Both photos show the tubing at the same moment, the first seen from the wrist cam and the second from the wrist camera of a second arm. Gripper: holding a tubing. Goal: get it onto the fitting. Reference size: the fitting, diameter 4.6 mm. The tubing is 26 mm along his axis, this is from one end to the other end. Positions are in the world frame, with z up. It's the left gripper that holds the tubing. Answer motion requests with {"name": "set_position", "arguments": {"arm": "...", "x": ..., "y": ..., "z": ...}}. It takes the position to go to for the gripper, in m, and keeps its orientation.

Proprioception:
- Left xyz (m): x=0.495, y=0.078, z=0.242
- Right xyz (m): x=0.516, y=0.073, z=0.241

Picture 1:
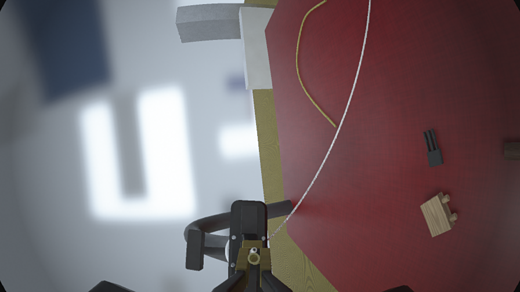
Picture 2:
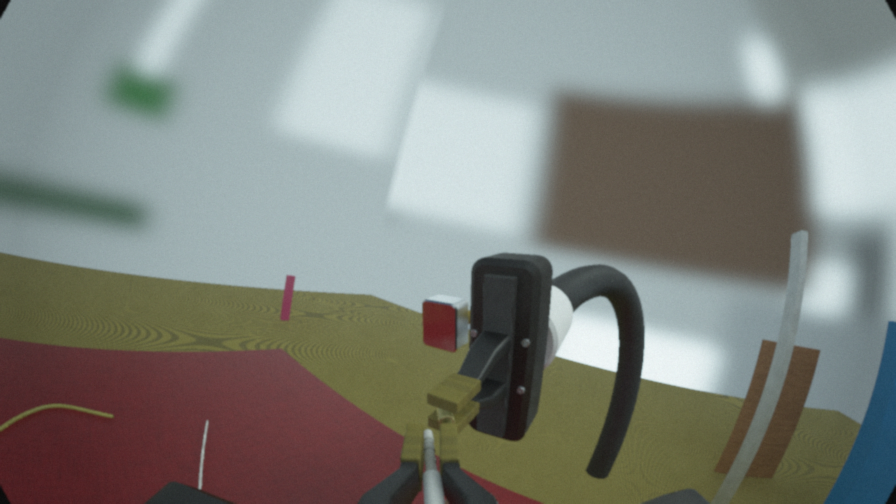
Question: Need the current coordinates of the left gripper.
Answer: x=0.495, y=0.078, z=0.242
